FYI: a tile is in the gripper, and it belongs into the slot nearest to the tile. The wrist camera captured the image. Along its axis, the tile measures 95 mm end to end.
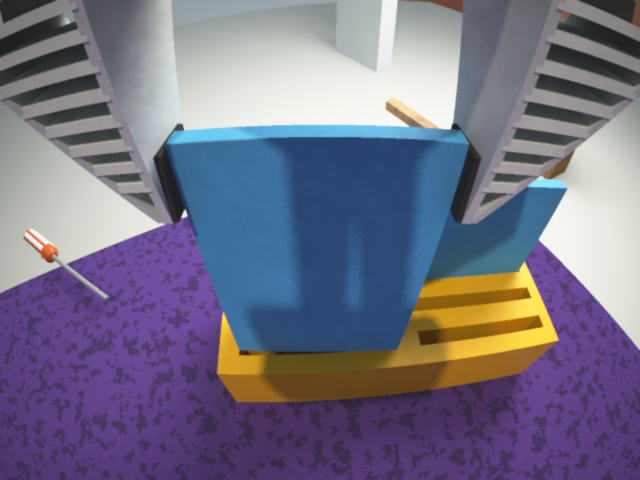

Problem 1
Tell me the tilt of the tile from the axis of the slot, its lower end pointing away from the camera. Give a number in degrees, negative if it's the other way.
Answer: -1

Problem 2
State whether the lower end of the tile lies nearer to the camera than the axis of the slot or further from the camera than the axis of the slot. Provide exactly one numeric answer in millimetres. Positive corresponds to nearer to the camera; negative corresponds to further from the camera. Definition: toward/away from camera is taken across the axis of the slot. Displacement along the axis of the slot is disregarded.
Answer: 0.7

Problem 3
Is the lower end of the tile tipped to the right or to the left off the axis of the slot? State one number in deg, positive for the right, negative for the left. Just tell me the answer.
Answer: 1

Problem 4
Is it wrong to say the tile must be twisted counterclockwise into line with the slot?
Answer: No

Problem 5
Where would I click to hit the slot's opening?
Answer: [318, 345]

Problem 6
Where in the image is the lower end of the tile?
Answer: [318, 345]

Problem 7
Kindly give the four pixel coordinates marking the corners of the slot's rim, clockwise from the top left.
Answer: [239, 340], [395, 333], [397, 347], [239, 355]

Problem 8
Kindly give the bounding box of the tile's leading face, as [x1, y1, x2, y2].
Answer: [239, 337, 397, 350]

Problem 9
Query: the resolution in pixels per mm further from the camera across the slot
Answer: 2.2

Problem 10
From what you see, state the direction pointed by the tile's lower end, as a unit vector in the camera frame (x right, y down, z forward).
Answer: [0.00, 0.69, 0.73]

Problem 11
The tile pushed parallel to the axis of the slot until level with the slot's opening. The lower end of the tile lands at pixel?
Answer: [318, 347]

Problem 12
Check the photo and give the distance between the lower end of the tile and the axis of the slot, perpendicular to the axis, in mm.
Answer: 0.7
